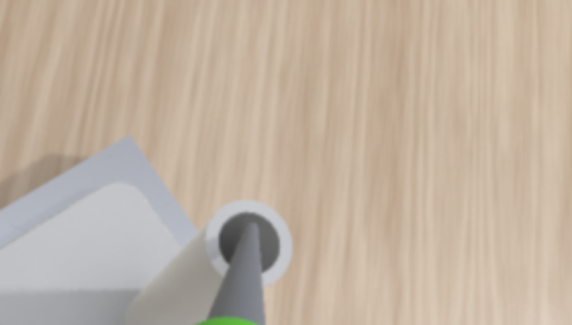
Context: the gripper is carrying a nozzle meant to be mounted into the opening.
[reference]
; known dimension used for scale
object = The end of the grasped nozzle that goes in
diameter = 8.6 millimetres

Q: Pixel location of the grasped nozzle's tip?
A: (251, 228)
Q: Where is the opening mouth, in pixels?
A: (249, 243)
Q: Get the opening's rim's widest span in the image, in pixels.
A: 65 px
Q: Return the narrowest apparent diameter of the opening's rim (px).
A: 60 px
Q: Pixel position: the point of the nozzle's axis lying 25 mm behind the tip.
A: (239, 301)
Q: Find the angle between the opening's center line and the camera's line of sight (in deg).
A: 24 degrees
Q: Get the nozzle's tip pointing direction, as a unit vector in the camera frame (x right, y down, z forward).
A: [0.00, -0.23, 0.97]
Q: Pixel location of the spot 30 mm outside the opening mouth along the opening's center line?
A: (328, 172)
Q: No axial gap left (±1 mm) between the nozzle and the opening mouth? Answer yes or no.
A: yes
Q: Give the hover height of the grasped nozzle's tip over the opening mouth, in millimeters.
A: 0.7 mm
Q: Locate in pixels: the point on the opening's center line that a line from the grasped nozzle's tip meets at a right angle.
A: (251, 241)
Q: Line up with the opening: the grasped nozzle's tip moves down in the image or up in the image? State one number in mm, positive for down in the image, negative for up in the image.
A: 2.0
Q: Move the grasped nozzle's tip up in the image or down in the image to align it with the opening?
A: down
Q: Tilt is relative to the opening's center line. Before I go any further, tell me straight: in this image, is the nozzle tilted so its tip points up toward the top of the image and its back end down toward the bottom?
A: Yes
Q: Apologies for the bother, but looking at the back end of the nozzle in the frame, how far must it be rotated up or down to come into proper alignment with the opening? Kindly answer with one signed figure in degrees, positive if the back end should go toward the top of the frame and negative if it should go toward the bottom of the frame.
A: +38°
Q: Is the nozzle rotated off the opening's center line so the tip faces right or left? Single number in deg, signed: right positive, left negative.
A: 16
